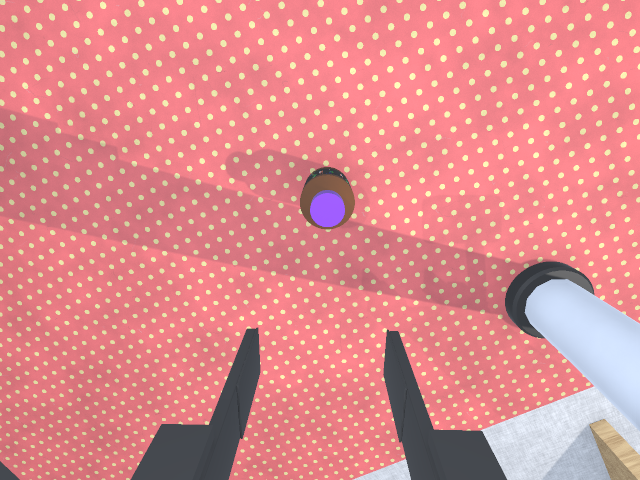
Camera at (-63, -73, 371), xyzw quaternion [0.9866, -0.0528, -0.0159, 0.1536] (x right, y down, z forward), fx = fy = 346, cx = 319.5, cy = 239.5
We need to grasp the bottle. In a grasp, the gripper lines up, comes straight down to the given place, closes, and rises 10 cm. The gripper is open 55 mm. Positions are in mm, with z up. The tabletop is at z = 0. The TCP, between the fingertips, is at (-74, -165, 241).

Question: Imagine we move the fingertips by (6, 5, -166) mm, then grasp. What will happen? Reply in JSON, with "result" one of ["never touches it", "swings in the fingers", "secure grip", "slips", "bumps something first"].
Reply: {"result": "slips"}

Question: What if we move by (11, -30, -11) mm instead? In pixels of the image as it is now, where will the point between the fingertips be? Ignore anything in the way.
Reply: (351, 387)

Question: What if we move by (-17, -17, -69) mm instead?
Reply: (299, 311)

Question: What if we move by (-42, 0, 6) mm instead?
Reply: (224, 368)

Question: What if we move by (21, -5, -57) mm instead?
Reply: (358, 297)

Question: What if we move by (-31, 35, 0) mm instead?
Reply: (238, 285)

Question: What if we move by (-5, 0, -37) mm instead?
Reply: (313, 310)

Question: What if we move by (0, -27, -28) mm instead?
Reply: (328, 362)

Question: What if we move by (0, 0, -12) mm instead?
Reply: (322, 335)
